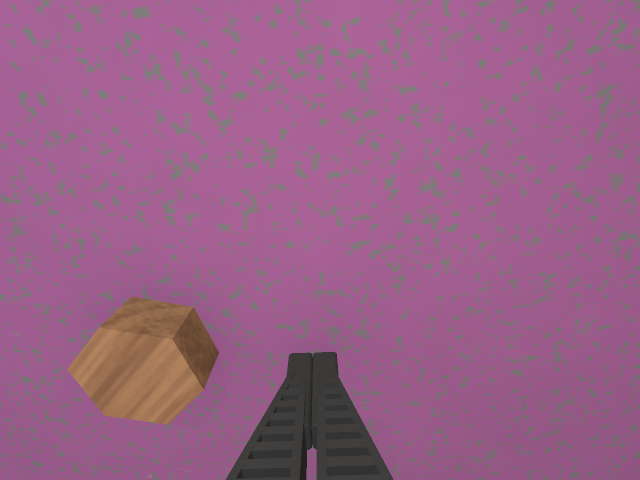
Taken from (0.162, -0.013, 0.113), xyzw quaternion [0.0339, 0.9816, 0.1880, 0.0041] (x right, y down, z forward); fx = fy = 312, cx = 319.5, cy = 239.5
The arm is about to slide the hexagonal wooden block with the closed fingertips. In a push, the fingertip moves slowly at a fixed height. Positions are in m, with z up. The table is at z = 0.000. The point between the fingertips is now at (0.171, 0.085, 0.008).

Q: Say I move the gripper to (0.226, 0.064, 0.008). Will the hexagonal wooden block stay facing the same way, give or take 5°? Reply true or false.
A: false

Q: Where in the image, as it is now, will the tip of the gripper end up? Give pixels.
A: (175, 330)

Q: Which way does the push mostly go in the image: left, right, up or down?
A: left

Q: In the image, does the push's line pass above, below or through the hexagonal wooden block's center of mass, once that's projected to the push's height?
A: Above it
